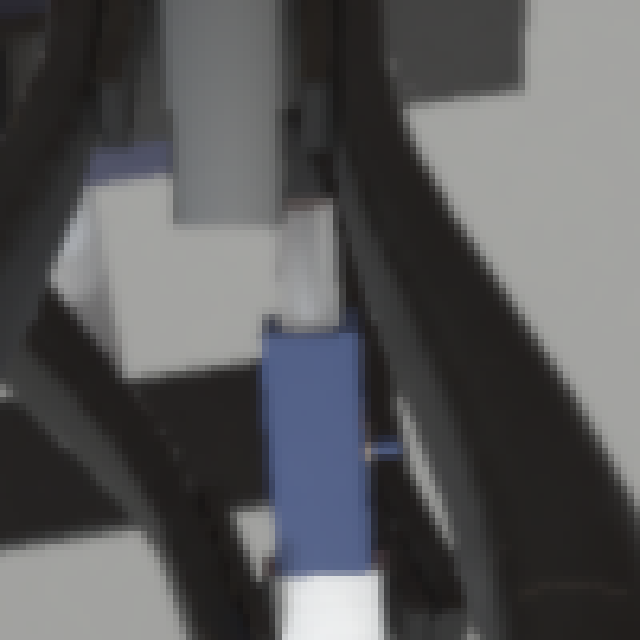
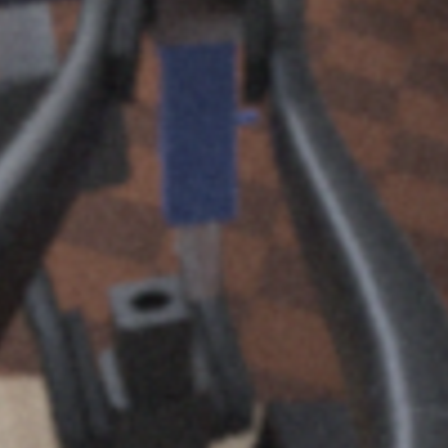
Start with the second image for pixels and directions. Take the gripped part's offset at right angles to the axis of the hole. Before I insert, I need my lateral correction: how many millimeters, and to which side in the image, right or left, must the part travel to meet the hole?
5.4 mm, left
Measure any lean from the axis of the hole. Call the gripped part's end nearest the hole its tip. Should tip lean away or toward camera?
away
